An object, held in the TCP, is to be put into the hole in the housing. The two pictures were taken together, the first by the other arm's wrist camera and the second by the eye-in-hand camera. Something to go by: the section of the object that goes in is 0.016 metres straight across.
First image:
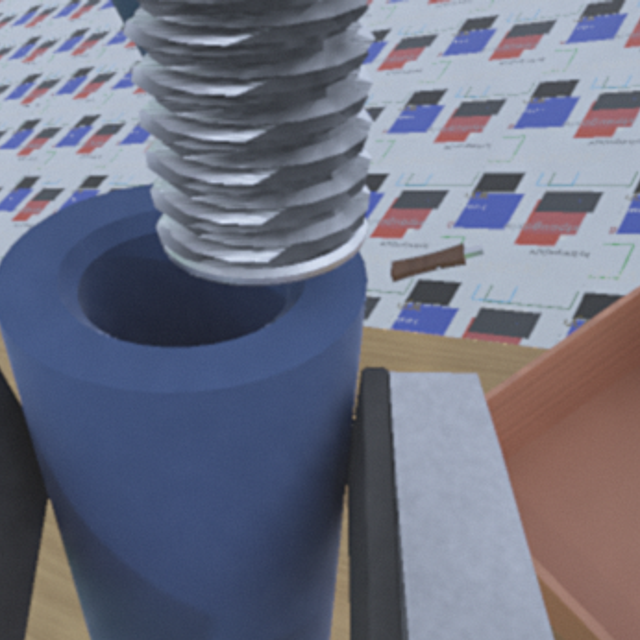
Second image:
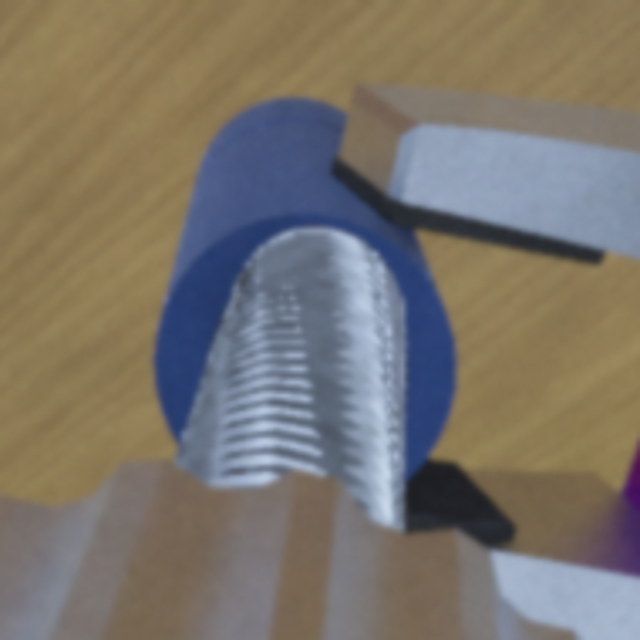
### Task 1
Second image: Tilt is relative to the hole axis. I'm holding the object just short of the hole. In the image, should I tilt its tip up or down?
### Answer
Down
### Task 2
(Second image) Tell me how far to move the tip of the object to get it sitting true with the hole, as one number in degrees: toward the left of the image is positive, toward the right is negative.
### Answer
4°
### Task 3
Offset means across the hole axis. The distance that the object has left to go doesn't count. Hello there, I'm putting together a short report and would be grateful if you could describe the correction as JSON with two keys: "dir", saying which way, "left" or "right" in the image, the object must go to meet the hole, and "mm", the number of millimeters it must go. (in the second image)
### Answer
{"dir": "left", "mm": 1.2}
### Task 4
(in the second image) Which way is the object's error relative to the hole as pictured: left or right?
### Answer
Right
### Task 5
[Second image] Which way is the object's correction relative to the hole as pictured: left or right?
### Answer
Left
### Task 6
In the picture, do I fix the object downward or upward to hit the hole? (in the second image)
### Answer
Fix it downward in the picture.
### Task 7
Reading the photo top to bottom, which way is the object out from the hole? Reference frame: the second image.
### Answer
Toward the top
